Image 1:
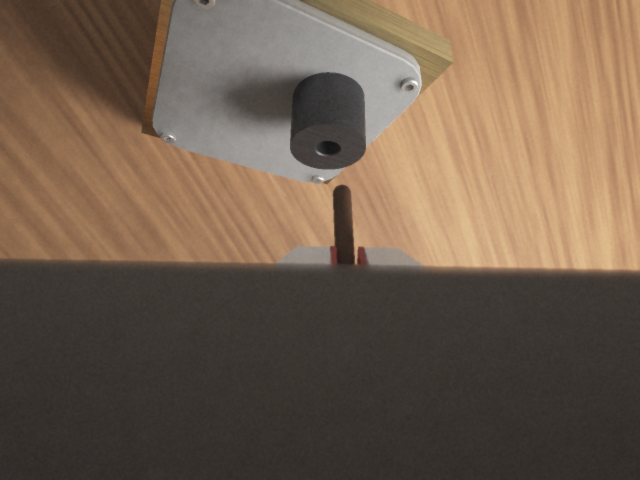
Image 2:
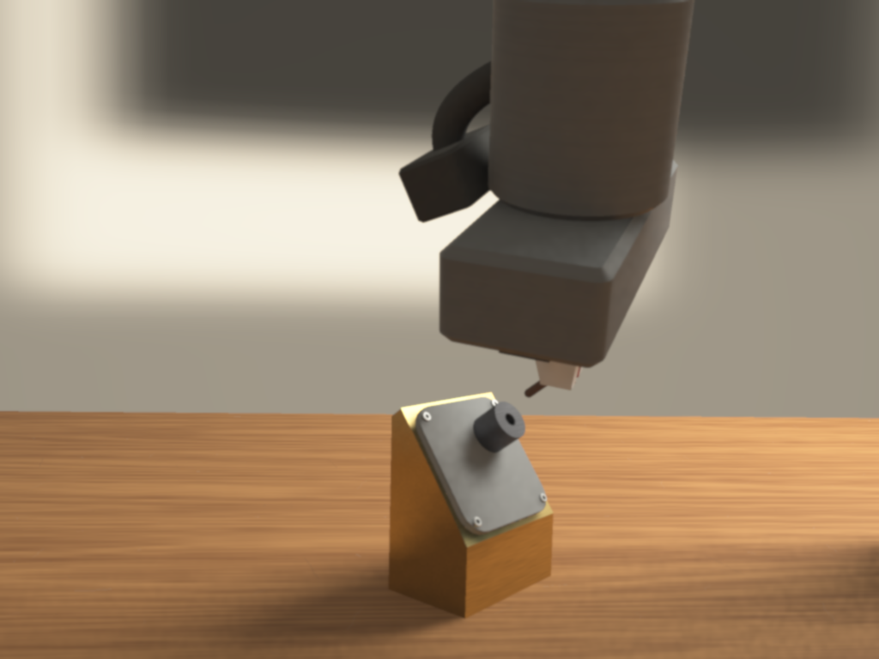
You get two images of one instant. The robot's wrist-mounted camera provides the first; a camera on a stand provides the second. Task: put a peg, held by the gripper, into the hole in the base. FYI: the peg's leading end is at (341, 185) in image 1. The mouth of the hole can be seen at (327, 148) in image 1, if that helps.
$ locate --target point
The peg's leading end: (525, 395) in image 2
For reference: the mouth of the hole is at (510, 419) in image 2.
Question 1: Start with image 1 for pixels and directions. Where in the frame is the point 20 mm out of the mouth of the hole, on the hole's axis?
(326, 220)

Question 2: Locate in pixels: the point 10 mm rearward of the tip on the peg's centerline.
(343, 226)

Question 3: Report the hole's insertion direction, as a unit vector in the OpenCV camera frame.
[0.02, -0.92, 0.39]

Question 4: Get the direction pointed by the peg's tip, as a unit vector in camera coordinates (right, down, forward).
[-0.02, -0.93, 0.37]

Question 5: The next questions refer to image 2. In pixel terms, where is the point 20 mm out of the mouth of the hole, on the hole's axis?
(540, 398)

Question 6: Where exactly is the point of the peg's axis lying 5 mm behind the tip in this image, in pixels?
(533, 389)

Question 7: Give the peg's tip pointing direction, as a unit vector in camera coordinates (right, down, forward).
[-0.66, 0.53, 0.54]

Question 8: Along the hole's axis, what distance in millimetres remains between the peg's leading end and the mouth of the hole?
13 mm

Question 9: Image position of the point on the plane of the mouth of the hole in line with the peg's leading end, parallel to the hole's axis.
(506, 409)

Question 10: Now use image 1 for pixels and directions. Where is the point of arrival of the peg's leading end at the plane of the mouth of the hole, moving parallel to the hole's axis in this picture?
(341, 138)

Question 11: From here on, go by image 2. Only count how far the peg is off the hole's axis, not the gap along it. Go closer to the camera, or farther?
Closer.

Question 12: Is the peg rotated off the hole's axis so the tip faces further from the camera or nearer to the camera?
nearer

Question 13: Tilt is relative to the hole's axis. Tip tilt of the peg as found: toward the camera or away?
As found, the tip is tilted 3° toward the camera.

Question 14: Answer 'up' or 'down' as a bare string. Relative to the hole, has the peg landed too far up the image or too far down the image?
up

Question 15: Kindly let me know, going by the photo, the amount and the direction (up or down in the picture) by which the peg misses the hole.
Up, 5 mm
